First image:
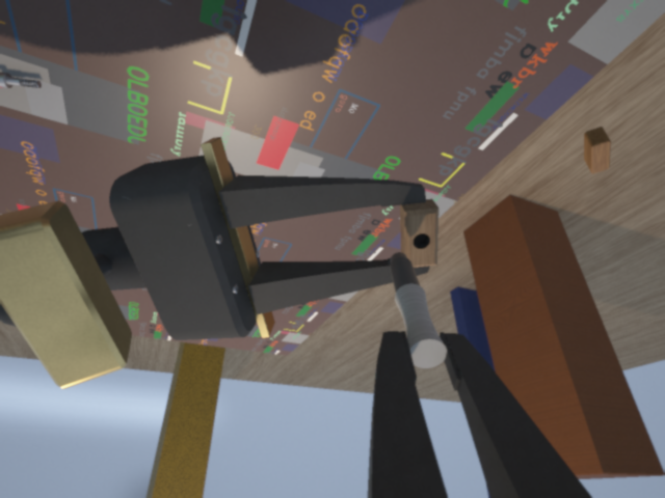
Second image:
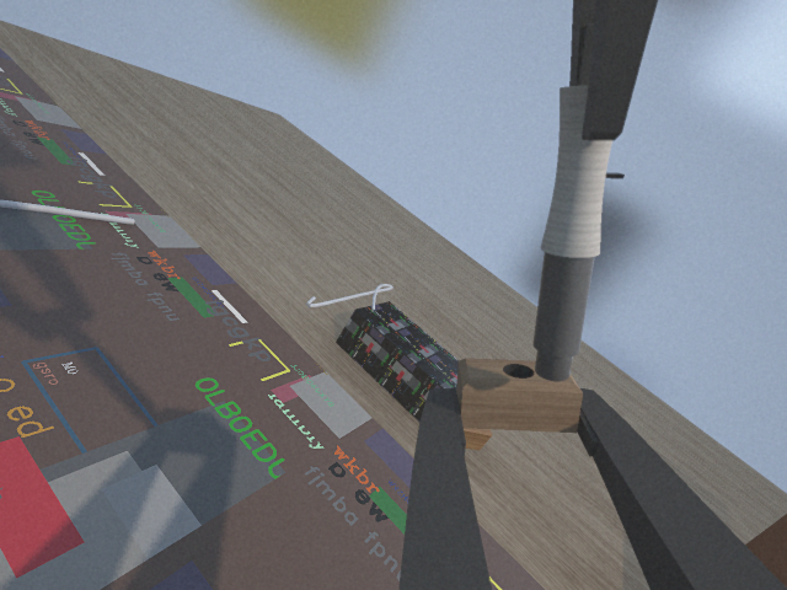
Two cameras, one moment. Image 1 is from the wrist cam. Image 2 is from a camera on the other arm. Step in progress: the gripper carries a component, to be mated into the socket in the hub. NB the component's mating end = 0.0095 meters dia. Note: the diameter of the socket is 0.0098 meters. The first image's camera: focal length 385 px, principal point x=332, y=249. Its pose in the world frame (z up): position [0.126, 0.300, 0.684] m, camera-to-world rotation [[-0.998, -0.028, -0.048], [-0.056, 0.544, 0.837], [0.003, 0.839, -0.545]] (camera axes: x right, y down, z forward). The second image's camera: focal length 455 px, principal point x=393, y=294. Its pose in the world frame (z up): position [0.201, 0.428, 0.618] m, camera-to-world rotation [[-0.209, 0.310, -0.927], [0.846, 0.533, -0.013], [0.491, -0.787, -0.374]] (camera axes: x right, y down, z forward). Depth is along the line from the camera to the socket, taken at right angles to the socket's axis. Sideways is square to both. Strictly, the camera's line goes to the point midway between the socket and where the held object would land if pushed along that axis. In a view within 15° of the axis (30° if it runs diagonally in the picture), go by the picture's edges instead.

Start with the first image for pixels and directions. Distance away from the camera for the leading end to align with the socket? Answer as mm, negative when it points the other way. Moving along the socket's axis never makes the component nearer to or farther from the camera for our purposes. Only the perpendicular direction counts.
-0.6
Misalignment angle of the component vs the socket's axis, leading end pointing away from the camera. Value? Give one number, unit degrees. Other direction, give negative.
1
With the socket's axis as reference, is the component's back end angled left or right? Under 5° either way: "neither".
neither
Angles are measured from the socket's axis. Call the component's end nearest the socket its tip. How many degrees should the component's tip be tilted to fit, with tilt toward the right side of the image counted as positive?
-2°
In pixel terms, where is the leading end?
x=398, y=259
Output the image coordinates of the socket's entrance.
x=421, y=241
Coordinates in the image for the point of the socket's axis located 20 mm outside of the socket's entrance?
x=430, y=258
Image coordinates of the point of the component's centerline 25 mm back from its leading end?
x=406, y=284
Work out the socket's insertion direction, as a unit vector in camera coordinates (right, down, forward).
[-0.03, -0.46, 0.89]
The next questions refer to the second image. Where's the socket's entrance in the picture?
x=518, y=370
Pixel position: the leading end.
x=552, y=373
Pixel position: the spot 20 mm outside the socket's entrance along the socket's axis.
x=524, y=311
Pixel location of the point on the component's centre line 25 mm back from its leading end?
x=563, y=289
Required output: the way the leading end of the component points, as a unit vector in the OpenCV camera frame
[0.00, 0.94, 0.35]
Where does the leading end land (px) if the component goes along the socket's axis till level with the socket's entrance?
x=549, y=395
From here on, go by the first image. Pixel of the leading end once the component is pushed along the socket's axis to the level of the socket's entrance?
x=396, y=253
